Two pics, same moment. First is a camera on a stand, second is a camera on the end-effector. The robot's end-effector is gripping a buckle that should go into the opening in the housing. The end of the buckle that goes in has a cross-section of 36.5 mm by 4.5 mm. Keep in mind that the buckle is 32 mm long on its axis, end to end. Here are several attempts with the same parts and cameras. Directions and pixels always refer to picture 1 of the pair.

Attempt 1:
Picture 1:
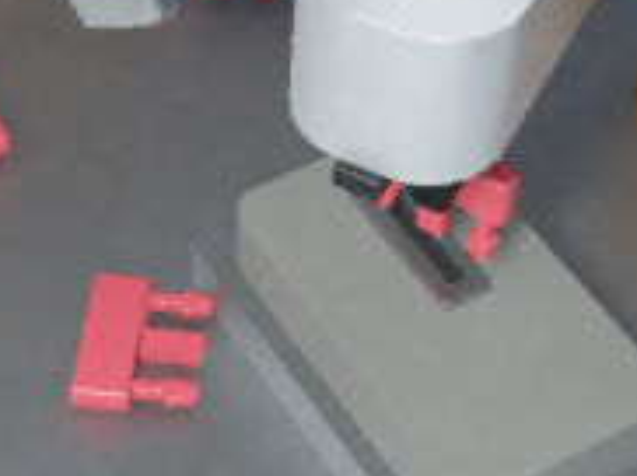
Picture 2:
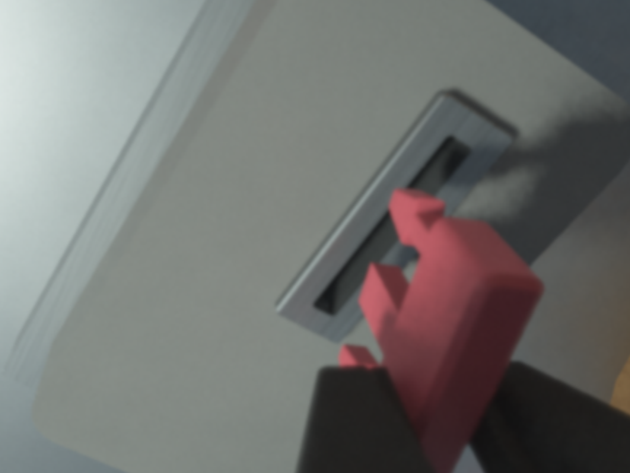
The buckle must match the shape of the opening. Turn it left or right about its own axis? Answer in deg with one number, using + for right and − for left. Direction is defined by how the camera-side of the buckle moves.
-22
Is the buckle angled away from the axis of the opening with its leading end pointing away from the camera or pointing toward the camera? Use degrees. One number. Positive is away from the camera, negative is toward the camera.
0
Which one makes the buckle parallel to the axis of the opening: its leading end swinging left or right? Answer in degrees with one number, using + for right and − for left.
1
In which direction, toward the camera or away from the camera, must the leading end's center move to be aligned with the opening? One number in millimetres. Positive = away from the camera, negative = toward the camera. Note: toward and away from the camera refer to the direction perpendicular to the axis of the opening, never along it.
4.6

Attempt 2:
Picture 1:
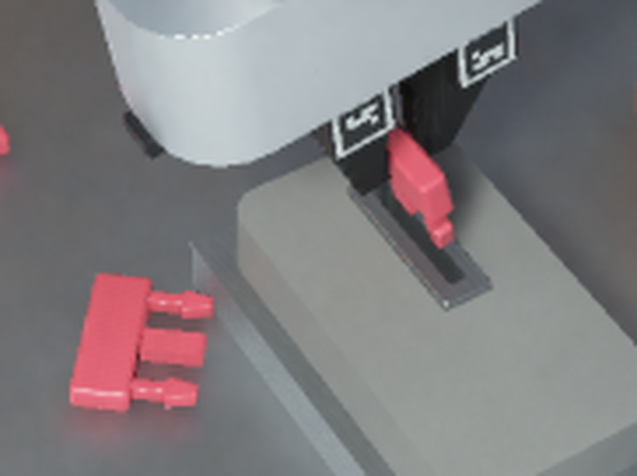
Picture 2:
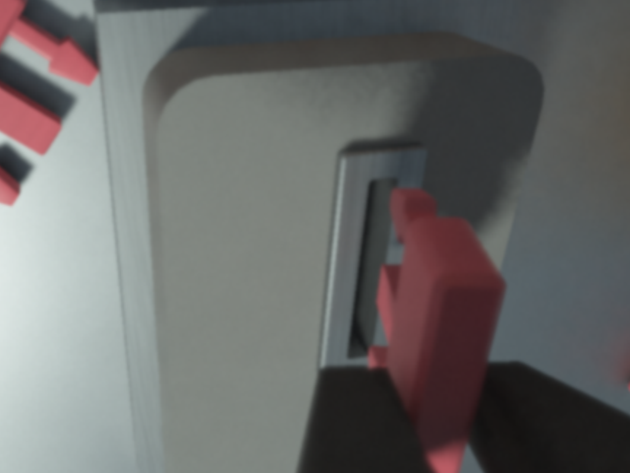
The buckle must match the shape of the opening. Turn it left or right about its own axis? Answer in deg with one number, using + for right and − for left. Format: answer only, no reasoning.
0
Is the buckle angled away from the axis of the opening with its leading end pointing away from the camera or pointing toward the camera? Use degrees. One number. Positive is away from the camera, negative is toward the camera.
10
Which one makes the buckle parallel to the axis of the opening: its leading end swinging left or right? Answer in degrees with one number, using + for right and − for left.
-13
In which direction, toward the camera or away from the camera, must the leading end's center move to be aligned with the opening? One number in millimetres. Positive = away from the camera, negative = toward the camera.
-2.9

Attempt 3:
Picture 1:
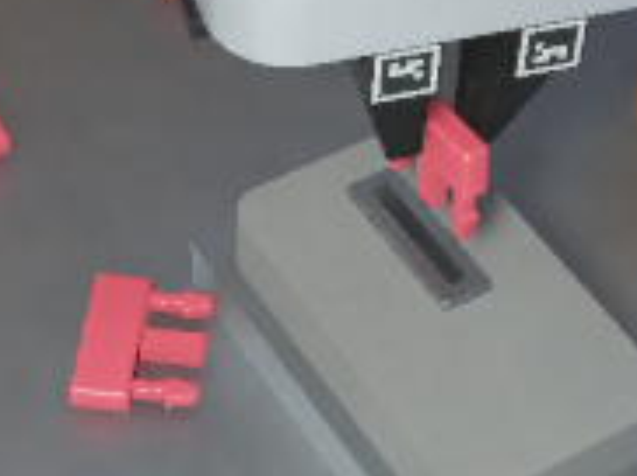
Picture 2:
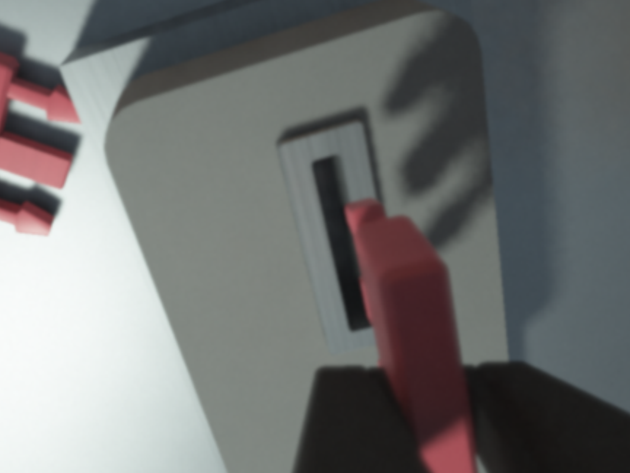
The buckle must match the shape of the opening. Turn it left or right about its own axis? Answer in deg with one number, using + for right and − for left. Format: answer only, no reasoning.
1
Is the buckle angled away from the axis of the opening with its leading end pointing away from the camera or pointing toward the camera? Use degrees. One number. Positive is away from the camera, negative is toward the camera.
-3
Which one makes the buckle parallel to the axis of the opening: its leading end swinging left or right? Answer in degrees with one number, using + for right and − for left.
-4
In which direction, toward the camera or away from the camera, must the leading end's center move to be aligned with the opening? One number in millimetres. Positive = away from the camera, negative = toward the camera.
-0.3

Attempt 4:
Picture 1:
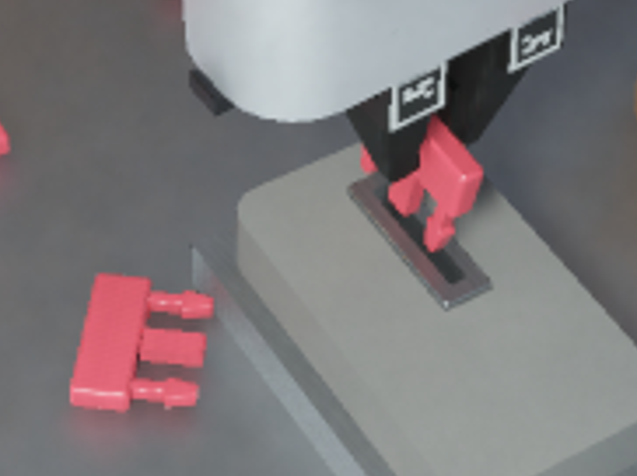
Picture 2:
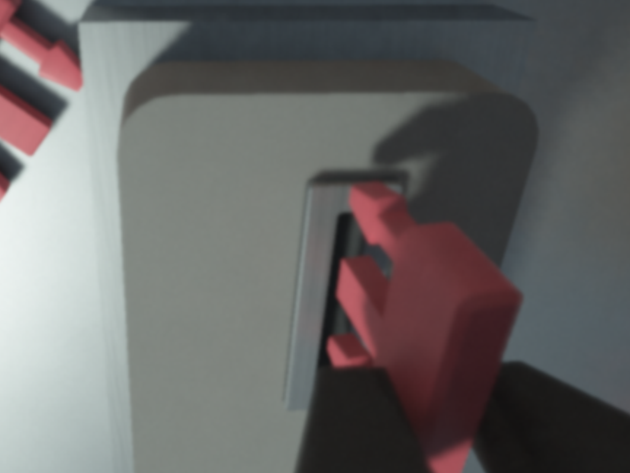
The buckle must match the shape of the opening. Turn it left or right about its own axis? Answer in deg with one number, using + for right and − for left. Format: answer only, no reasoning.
-2
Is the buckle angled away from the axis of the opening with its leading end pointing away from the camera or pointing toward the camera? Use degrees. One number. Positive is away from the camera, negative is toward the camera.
-1
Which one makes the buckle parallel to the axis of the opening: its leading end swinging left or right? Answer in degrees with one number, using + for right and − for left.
8
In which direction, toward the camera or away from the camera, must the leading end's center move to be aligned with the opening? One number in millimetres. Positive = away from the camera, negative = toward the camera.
-7.1

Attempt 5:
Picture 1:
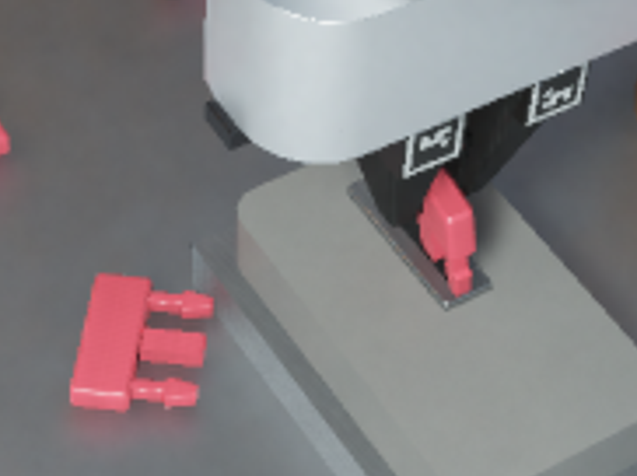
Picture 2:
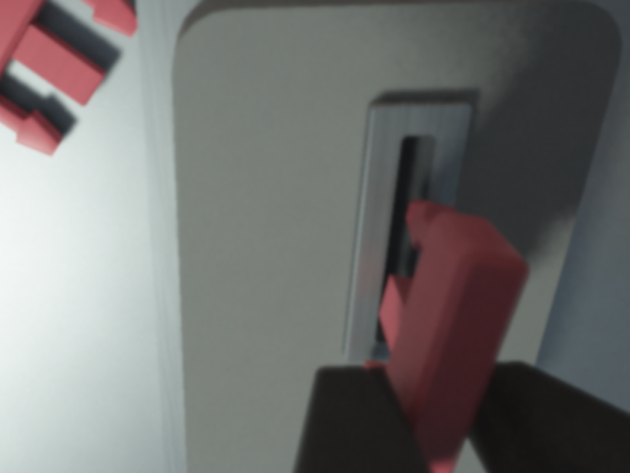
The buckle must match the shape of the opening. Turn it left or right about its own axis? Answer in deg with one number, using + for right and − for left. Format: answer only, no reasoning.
9
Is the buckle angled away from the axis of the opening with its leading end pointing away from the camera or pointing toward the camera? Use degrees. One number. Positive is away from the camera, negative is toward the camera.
-1
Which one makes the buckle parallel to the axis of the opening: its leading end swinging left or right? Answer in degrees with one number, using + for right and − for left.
-9
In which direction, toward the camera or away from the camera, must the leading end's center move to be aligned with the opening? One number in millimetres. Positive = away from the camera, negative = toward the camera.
6.4

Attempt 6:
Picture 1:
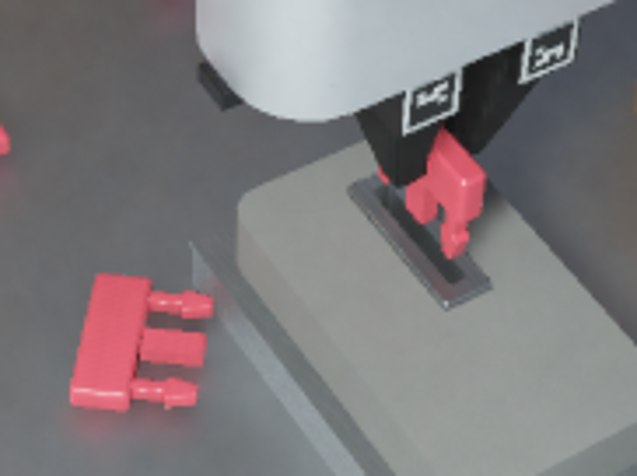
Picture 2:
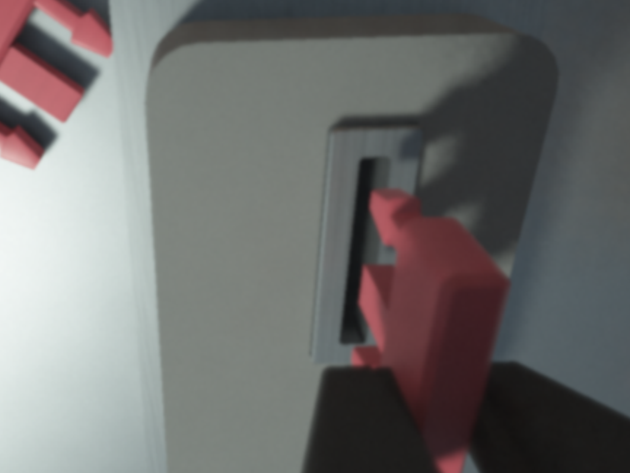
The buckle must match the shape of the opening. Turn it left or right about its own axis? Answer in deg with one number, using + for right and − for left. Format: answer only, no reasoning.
0
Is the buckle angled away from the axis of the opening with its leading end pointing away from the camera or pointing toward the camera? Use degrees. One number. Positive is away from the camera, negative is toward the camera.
0
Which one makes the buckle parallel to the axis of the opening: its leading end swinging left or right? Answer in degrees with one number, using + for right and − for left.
0
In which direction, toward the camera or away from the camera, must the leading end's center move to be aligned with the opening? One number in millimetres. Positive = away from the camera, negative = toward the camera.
0.0
